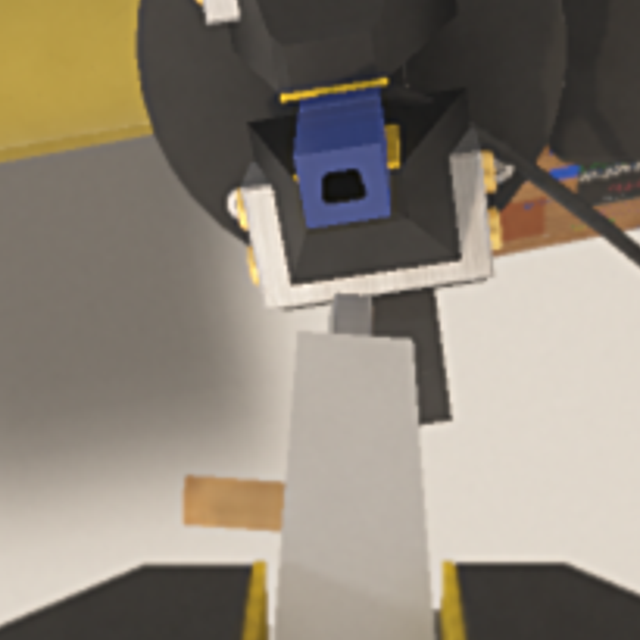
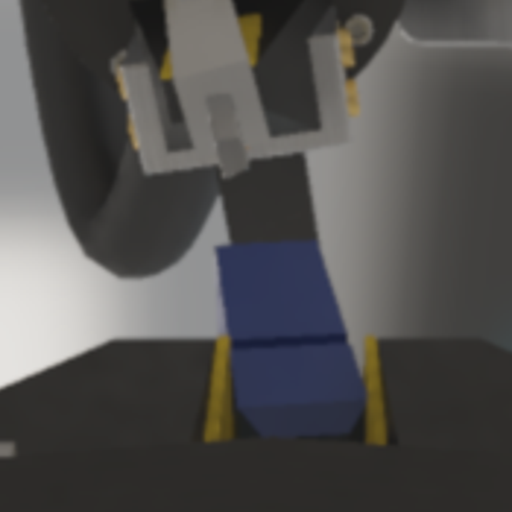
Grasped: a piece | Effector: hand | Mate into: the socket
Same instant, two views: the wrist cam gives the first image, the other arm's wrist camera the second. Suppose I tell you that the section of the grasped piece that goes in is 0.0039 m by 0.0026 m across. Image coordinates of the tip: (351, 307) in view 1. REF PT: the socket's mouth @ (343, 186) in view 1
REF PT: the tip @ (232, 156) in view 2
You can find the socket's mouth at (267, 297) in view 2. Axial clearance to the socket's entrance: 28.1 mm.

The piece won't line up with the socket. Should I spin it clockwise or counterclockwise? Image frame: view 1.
Spin it 14° counterclockwise.

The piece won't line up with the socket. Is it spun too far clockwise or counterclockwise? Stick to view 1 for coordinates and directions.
It's spun 14° too far clockwise.

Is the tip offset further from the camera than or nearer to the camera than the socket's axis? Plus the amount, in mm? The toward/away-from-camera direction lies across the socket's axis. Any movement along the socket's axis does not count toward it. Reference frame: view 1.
0.4 mm further
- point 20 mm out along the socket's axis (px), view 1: (341, 264)
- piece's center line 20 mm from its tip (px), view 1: (350, 422)
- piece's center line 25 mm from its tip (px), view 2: (216, 78)
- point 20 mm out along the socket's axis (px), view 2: (245, 197)
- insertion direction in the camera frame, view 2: [0.12, 0.51, -0.85]
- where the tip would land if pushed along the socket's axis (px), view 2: (259, 287)
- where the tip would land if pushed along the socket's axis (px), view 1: (352, 190)
